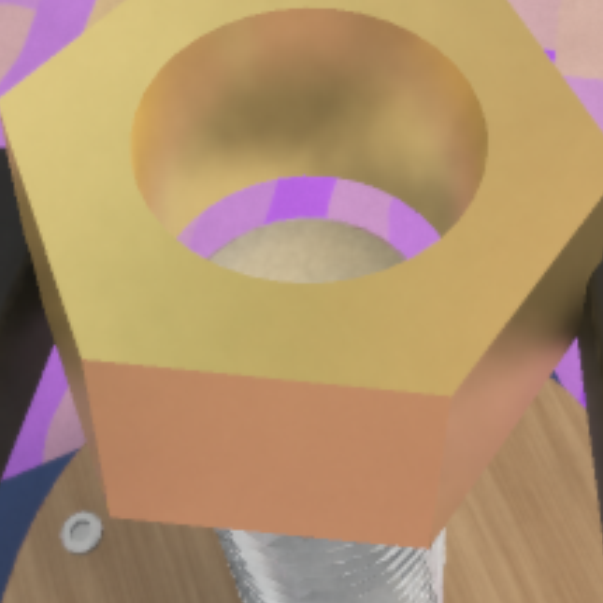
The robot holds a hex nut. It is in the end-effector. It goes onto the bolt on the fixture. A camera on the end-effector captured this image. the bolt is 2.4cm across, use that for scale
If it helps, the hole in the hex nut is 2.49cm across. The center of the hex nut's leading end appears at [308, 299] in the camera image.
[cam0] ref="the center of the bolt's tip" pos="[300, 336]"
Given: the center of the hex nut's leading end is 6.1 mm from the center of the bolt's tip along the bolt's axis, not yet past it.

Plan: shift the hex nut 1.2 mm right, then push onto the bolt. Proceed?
Not yet. That move goes the wrong way. Swing the hex nut's tail end 6° left and 6° towards the camera, pivoting on its leading end. Shift the hex nut 1.2 mm left. Then push it straight on.

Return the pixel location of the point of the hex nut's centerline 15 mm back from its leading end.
[310, 180]

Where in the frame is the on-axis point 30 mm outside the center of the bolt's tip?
[263, 140]

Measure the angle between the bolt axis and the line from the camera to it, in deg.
25

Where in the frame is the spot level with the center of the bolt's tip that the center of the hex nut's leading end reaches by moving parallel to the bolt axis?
[314, 332]

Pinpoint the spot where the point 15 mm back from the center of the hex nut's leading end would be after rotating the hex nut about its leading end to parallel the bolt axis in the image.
[292, 203]

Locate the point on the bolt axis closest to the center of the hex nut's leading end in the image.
[293, 302]
